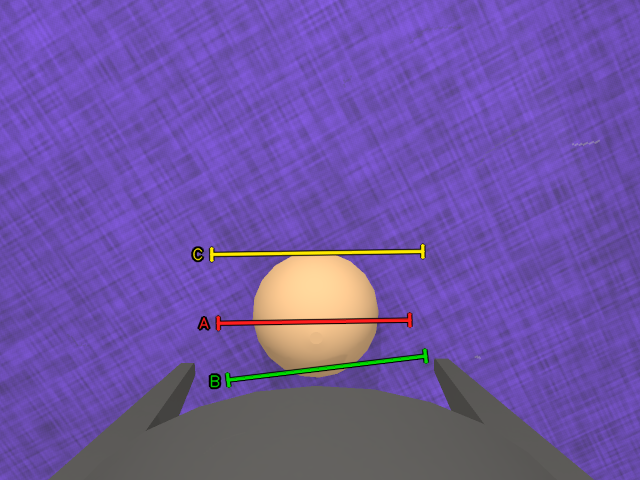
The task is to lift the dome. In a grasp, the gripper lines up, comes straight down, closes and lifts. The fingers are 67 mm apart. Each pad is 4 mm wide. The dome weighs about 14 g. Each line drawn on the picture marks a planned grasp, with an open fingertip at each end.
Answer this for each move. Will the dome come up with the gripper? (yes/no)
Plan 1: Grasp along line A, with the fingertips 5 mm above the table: yes
